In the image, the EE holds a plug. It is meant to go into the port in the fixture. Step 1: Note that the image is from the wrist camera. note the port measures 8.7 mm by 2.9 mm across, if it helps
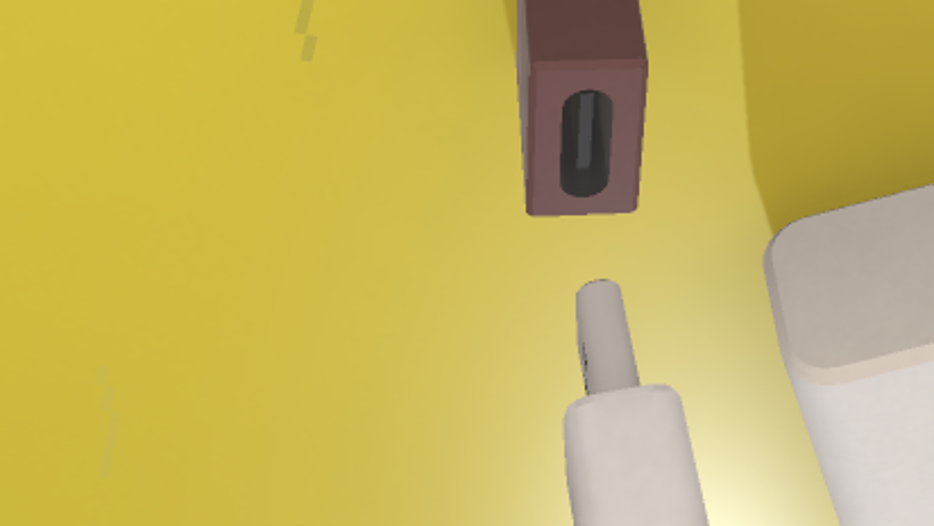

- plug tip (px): (597, 314)
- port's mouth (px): (586, 144)
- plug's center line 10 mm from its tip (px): (631, 485)
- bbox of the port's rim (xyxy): [559, 90, 613, 197]
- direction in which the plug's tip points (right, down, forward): [-0.20, -0.74, 0.64]
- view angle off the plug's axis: 62.0°
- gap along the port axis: 0.9 cm
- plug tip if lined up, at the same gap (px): (598, 260)
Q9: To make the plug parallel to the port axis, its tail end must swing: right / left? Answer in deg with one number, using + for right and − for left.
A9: -4.6
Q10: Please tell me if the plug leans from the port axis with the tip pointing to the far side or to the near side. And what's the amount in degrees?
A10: 11.5° to the near side
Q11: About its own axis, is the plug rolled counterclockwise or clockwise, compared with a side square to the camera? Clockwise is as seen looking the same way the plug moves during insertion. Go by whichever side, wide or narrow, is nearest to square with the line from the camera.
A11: clockwise
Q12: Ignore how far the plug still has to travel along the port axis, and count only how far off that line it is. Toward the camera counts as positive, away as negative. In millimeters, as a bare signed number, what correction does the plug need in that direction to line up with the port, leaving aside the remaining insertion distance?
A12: 4
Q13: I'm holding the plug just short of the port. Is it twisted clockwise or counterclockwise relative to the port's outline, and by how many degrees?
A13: Counterclockwise, 4.5 degrees.
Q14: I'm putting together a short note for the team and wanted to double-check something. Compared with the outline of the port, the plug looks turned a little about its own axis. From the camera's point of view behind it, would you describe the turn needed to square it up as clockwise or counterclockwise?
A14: Clockwise
